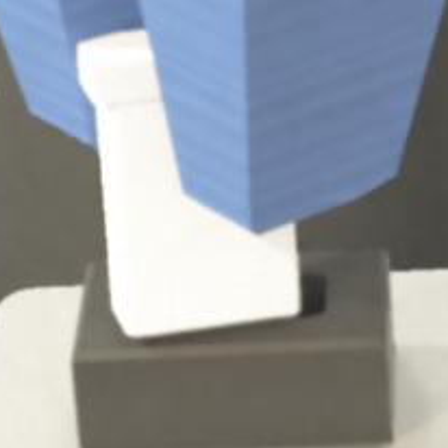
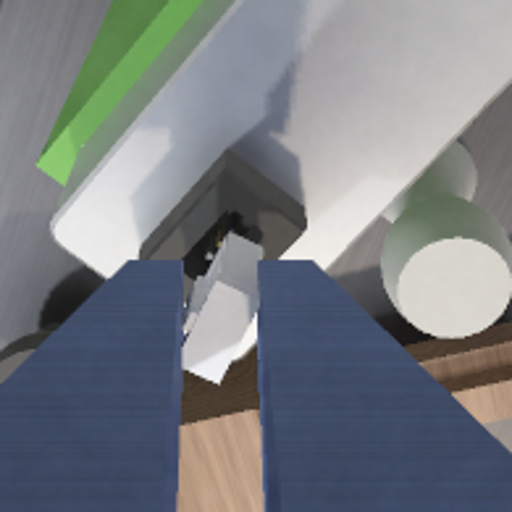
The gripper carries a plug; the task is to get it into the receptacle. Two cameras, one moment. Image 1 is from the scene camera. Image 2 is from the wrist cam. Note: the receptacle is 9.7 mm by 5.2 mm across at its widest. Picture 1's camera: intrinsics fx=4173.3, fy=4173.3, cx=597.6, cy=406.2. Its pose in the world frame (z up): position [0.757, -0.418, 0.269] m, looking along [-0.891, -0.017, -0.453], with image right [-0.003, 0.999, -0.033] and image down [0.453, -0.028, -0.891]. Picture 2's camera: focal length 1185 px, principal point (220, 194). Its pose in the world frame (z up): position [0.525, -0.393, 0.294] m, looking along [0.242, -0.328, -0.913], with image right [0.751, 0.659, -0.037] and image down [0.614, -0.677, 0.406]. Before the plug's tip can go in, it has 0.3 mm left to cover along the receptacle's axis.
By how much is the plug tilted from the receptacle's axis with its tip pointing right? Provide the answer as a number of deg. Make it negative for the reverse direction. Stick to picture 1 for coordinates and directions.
-1
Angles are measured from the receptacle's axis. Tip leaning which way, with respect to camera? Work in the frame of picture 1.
Toward the camera.
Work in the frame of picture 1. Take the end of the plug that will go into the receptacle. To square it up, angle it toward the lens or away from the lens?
Away from the lens
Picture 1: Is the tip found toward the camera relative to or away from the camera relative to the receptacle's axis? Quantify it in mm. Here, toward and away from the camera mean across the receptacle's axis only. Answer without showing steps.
2.3 mm toward
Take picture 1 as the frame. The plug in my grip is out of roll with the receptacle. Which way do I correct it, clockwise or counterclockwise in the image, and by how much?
Clockwise, by 15°.
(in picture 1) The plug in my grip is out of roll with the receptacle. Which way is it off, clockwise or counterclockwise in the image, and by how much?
Counterclockwise, by 15°.
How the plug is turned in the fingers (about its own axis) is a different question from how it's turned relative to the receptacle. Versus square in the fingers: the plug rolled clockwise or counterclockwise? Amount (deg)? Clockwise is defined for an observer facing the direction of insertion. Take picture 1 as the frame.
24 degrees clockwise
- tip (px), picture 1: (206, 313)
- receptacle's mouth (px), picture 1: (232, 298)
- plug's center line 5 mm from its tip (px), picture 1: (200, 222)
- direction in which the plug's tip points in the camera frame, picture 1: [0.03, 0.92, 0.38]
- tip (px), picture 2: (230, 271)
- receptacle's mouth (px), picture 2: (220, 250)
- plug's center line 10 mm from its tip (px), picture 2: (221, 312)
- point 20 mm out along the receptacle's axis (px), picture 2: (212, 344)
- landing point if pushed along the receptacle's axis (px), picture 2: (230, 270)
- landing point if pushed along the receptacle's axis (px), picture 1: (207, 319)
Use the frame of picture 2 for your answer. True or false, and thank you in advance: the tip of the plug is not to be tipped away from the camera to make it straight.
True
